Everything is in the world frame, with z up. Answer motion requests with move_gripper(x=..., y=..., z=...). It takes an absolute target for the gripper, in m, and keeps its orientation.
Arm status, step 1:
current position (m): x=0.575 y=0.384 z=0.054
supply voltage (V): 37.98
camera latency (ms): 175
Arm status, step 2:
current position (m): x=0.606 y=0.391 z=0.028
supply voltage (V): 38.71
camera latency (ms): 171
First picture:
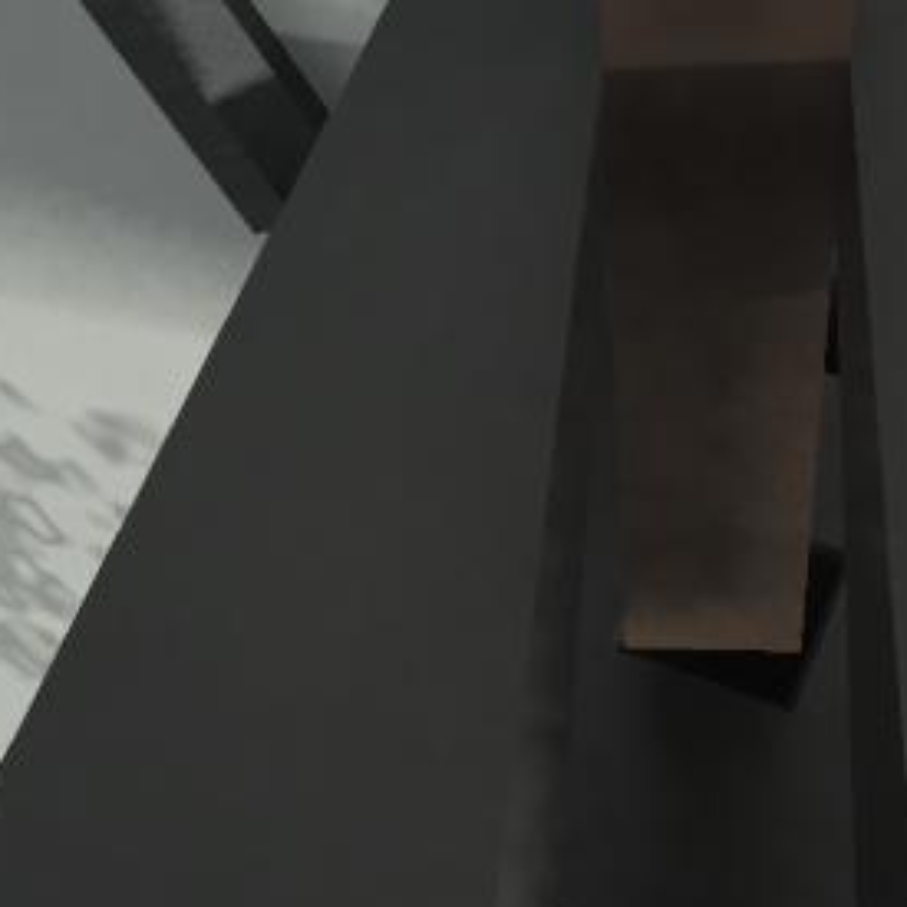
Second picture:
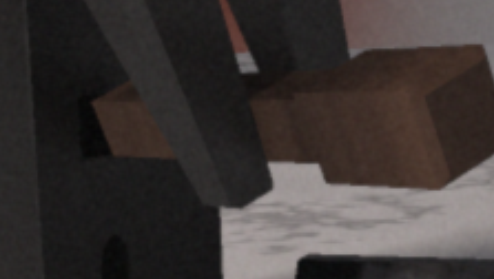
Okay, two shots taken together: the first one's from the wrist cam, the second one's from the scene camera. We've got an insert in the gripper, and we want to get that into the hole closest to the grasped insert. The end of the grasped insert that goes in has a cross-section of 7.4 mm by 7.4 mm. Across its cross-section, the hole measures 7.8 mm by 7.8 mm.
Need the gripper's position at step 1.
x=0.575 y=0.384 z=0.054
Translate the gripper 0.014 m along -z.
move_gripper(x=0.606, y=0.391, z=0.014)
